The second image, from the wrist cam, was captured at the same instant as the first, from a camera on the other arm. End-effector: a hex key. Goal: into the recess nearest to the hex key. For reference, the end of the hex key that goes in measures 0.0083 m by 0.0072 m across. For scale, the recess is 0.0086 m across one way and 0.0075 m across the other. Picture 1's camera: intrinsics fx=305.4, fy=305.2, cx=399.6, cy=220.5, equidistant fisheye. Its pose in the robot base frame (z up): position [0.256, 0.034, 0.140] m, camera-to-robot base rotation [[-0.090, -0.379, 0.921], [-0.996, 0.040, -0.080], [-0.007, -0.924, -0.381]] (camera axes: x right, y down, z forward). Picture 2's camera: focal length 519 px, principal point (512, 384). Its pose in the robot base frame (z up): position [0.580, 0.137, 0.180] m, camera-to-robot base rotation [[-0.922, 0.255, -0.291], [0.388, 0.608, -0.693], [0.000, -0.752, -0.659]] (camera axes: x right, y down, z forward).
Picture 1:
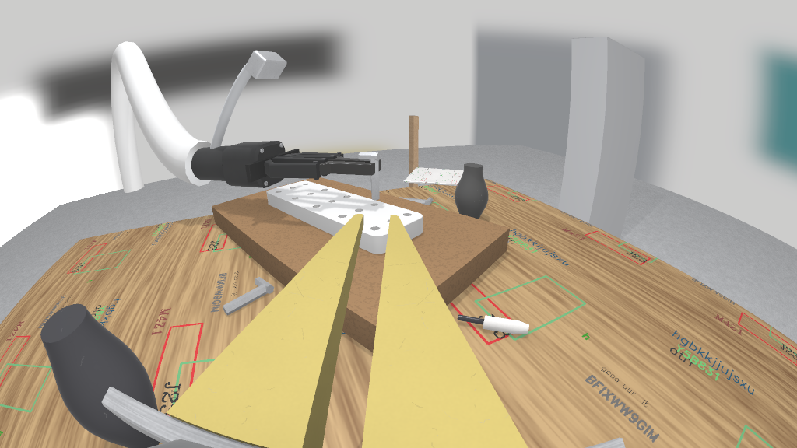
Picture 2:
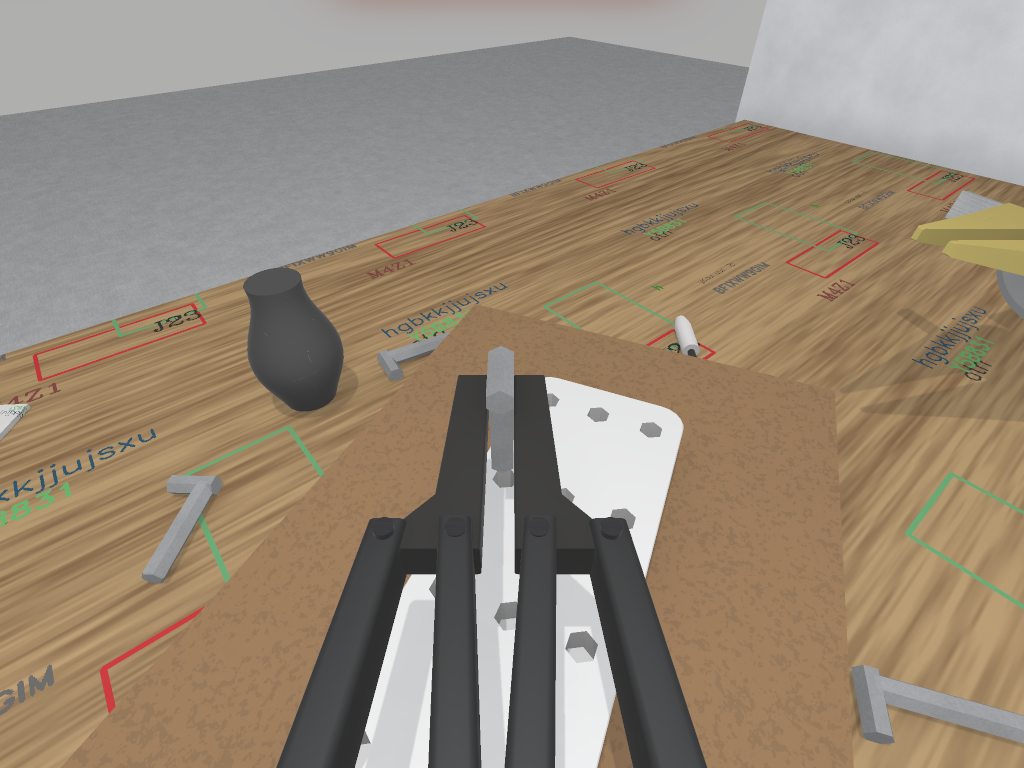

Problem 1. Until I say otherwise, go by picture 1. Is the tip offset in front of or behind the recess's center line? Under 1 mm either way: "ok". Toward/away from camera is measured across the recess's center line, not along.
ok
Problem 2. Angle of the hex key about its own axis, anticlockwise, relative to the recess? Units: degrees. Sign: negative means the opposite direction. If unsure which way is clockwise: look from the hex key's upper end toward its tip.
23
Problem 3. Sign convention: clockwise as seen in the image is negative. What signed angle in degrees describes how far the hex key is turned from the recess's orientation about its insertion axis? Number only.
23
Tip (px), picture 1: (375, 199)
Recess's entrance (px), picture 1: (374, 204)
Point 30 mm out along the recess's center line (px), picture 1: (373, 174)
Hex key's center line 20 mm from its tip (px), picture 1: (374, 179)
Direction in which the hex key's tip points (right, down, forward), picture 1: [0.01, 0.92, 0.38]
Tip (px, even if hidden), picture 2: (502, 464)
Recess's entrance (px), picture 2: (505, 478)
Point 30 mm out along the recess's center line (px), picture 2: (504, 414)
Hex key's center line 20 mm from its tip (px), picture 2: (501, 422)
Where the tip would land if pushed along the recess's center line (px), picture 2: (502, 475)
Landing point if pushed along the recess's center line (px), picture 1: (375, 204)
